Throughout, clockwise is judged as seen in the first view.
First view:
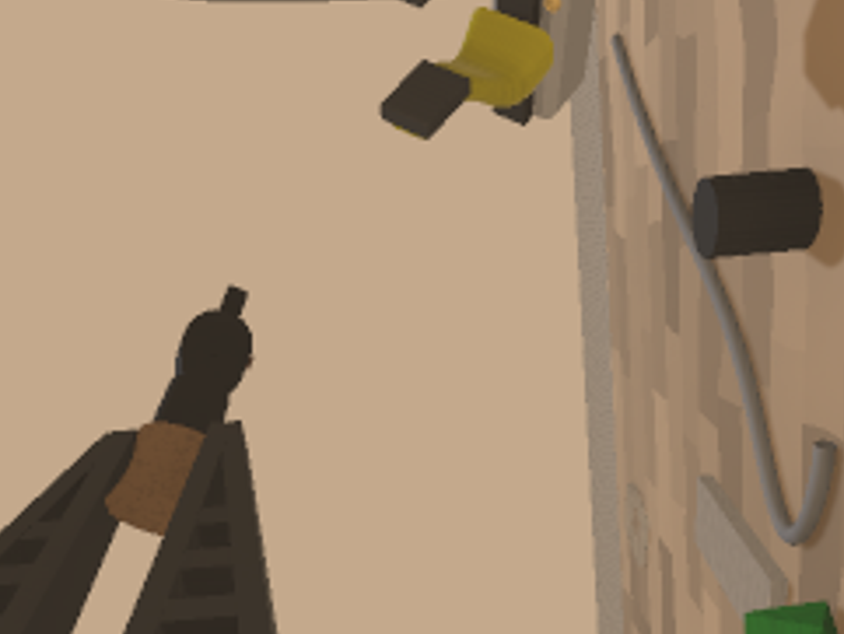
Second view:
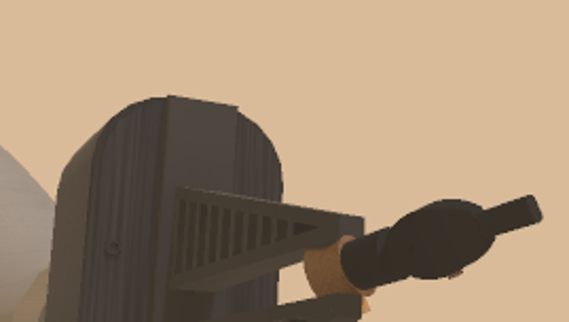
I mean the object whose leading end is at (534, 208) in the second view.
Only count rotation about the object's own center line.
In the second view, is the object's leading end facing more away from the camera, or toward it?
toward
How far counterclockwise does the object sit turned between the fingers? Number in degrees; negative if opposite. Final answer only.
-29
